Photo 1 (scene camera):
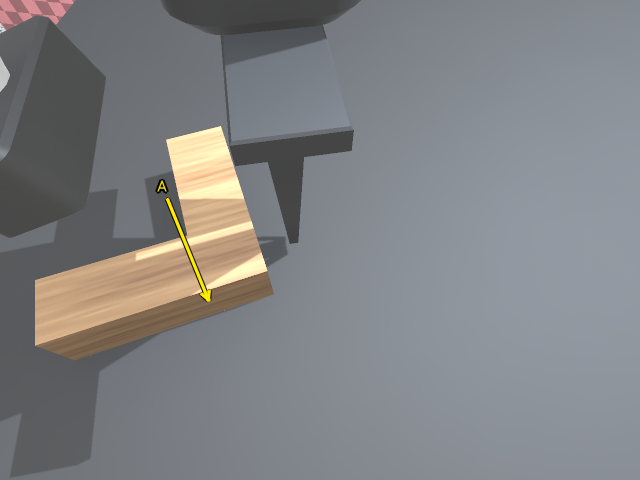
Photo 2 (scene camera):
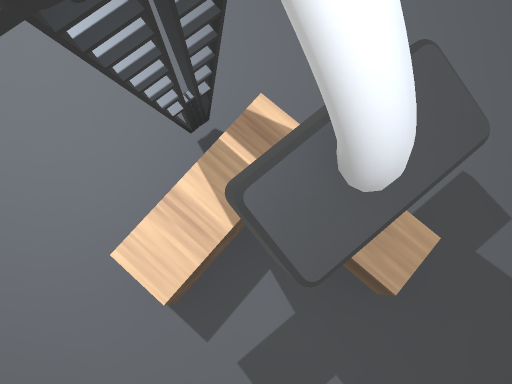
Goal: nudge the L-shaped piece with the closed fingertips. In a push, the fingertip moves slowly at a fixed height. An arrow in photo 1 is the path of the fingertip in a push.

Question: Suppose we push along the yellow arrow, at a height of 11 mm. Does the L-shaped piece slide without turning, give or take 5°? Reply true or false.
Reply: true
